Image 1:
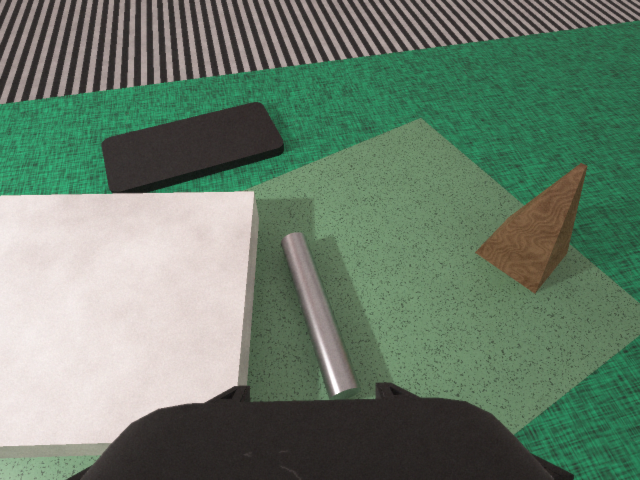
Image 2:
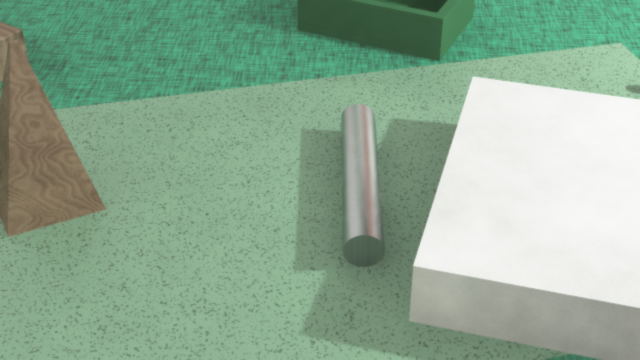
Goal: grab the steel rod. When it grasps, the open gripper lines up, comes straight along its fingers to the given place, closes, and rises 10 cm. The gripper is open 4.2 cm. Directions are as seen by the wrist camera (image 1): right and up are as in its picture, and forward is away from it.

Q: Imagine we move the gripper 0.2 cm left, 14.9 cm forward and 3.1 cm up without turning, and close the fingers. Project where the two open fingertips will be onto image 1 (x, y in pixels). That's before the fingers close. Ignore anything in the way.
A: [284, 272] and [344, 271]

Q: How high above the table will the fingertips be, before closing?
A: 2.3 cm

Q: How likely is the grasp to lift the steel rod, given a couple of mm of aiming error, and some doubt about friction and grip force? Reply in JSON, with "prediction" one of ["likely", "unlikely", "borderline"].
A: {"prediction": "unlikely"}

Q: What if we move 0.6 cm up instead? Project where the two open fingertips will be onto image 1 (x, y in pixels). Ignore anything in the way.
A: [250, 380] and [375, 377]

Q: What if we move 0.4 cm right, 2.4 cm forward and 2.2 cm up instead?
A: [271, 319] and [377, 317]

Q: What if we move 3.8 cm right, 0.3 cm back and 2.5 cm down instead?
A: [363, 477] and [490, 473]

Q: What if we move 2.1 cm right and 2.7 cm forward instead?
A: [314, 372] and [418, 370]

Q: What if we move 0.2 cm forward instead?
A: [251, 397] and [374, 394]

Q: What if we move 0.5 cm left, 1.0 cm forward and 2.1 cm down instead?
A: [241, 446] and [358, 443]

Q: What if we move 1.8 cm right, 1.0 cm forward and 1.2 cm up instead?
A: [304, 353] and [420, 351]

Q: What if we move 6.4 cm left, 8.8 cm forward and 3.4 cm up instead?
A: [161, 275] and [237, 273]
